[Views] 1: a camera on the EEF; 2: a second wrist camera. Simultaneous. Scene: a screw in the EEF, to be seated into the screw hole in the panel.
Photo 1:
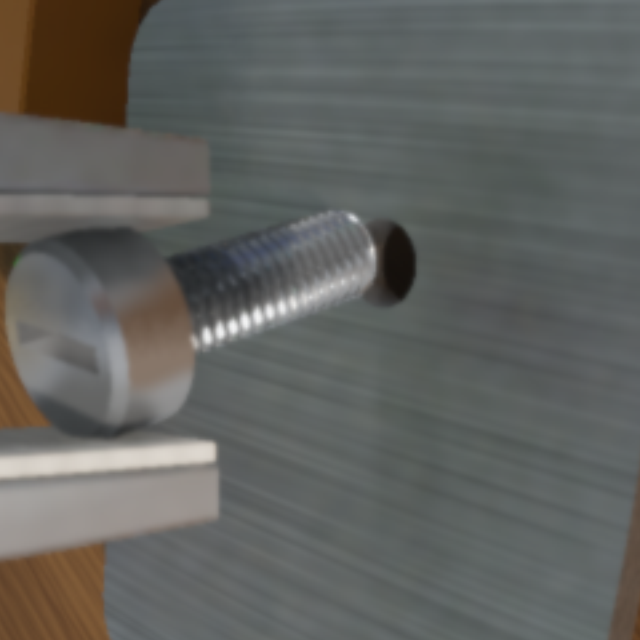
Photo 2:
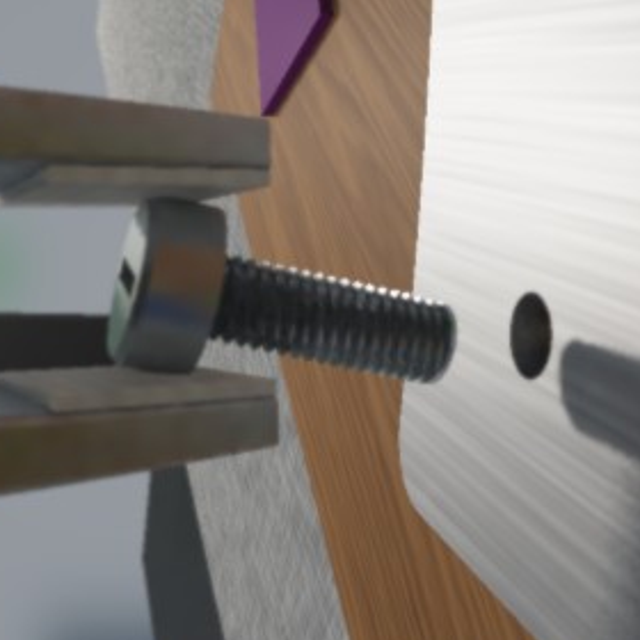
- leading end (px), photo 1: x=344, y=253
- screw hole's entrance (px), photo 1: x=382, y=263
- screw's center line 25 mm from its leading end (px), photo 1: x=110, y=328
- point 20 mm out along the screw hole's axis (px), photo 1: x=221, y=270
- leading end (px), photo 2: x=438, y=344
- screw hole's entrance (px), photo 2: x=530, y=335
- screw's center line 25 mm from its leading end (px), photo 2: x=182, y=289
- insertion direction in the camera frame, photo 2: [0.99, 0.02, 0.17]
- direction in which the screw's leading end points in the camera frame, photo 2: [0.96, 0.21, 0.20]
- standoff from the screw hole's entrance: 8.3 mm
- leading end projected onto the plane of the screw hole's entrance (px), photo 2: x=515, y=344
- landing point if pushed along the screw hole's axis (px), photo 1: x=405, y=251
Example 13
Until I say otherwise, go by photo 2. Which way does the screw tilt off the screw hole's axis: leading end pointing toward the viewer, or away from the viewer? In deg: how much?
away, 2.8 deg
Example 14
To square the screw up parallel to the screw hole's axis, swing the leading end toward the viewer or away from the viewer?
toward
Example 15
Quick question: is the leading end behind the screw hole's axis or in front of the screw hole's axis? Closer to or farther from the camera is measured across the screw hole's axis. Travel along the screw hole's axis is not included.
behind
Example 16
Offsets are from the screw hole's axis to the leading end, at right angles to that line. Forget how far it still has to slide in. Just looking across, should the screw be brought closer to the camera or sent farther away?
closer
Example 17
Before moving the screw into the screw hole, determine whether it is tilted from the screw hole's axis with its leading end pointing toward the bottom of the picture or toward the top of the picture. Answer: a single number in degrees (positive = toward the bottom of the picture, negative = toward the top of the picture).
+10.9
